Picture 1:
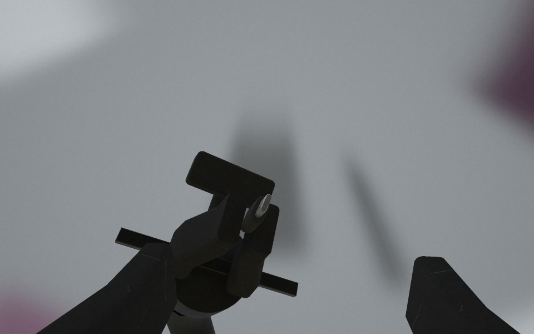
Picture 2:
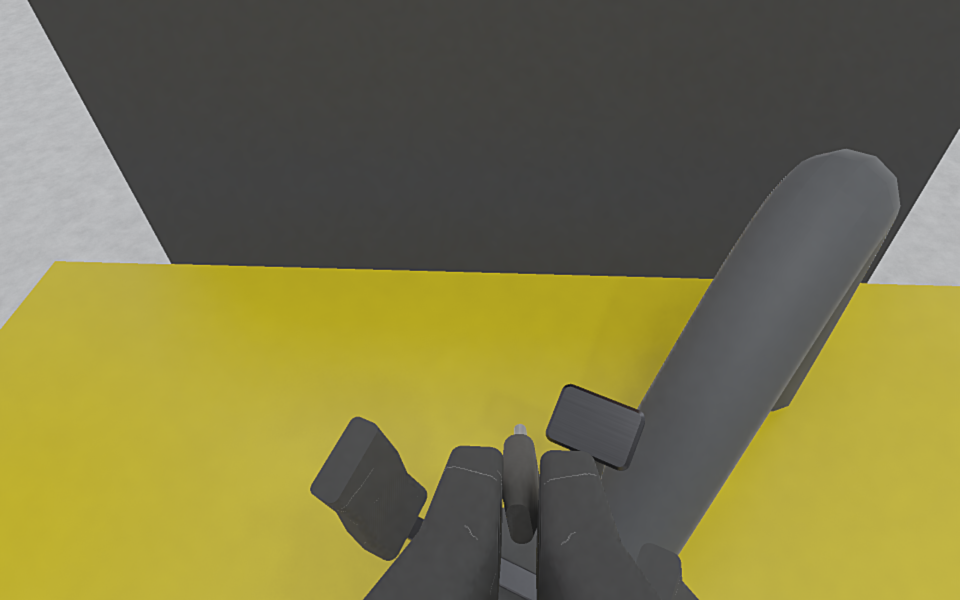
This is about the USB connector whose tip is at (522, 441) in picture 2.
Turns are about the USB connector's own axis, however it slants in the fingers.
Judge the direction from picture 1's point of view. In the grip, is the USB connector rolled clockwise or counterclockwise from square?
clockwise
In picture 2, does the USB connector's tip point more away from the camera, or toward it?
away
